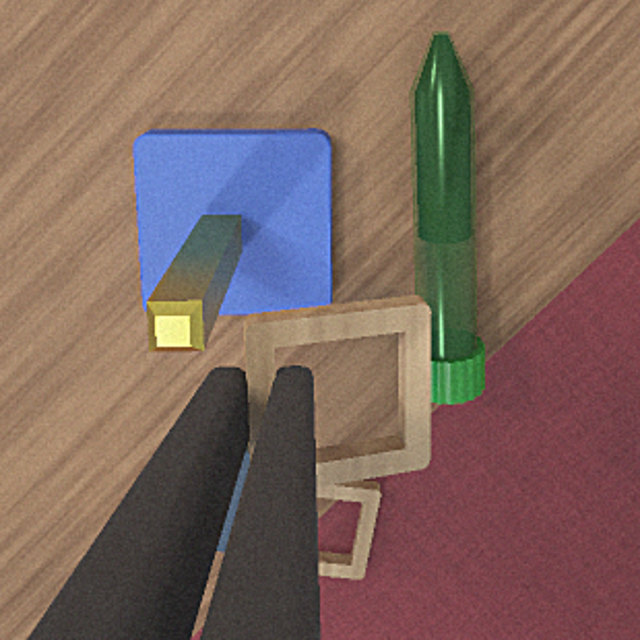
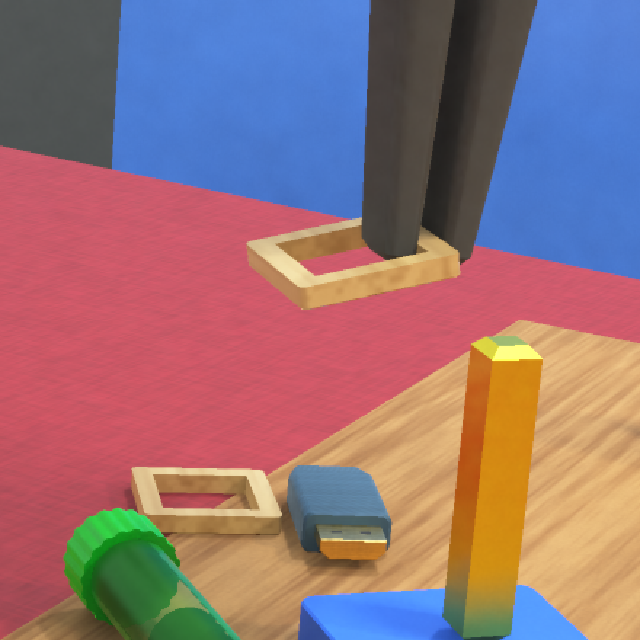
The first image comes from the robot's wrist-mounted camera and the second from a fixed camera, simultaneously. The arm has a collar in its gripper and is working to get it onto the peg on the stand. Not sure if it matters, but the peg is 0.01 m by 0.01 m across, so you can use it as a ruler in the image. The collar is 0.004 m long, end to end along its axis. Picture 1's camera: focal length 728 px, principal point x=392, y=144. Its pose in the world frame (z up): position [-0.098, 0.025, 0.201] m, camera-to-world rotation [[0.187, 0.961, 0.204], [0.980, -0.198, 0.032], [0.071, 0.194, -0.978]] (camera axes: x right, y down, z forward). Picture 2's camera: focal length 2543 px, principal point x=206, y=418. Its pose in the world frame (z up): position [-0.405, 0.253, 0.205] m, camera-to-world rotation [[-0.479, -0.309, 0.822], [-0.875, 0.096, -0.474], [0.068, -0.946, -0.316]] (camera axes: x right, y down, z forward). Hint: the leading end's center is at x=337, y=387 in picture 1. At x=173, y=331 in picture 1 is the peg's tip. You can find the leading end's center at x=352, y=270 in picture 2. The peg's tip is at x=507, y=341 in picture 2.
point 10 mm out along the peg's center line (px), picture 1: x=159, y=358
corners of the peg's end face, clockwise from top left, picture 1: x=155, y=316, x=189, y=315, x=190, y=346, x=157, y=347
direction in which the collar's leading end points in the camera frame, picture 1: [-0.26, -0.18, 0.95]
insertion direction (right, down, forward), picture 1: [-0.07, -0.19, 0.98]
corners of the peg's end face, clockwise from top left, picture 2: x=486, y=336, x=516, y=335, x=529, y=345, x=499, y=346
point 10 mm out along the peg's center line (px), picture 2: x=513, y=288
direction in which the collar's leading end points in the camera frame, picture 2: [0.12, 0.92, 0.37]
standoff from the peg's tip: 0.012 m
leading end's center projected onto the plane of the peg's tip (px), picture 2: x=346, y=337
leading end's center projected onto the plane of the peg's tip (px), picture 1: x=337, y=352
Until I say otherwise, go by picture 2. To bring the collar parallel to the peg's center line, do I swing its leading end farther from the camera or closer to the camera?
closer
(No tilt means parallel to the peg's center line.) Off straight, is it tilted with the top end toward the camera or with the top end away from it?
Top toward
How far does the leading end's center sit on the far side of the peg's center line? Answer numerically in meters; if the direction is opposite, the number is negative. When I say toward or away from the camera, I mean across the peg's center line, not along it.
-0.007
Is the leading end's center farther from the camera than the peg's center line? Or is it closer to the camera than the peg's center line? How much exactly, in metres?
0.007 m closer
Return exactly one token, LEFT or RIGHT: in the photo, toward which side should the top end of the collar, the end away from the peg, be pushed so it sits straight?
RIGHT
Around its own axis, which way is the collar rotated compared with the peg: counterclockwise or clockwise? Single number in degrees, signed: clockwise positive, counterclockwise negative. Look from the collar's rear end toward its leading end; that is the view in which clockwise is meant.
-1
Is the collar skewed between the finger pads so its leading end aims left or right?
right
